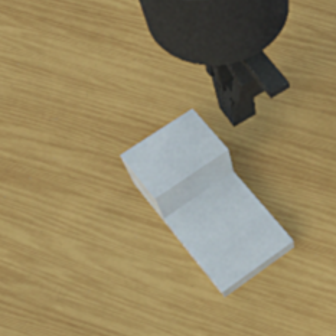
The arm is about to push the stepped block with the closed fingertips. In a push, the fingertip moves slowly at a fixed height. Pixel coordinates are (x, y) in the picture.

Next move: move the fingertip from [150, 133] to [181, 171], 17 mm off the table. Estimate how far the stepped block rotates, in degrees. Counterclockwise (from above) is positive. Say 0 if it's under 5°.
0

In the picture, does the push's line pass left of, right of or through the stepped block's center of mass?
Through it

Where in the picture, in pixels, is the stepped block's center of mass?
[194, 187]
